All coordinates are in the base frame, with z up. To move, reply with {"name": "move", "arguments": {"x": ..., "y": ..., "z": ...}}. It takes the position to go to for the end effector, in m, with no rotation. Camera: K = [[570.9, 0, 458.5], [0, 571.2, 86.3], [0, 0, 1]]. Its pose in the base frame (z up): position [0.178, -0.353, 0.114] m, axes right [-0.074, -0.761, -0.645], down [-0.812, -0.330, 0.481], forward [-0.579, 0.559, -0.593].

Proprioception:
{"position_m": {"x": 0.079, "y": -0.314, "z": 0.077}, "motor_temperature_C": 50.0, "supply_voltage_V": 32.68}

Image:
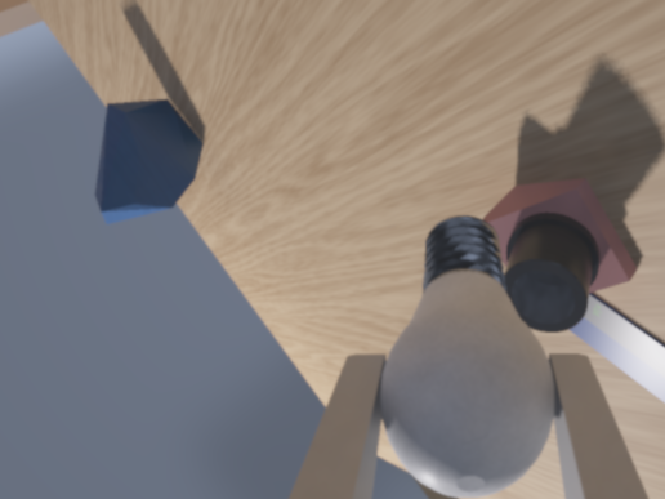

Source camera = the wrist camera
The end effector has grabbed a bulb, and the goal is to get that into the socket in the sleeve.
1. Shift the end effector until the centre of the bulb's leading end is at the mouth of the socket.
{"name": "move", "arguments": {"x": 0.039, "y": -0.321, "z": 0.055}}

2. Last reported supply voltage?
32.68 V

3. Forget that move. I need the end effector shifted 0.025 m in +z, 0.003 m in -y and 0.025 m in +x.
{"name": "move", "arguments": {"x": 0.104, "y": -0.317, "z": 0.102}}
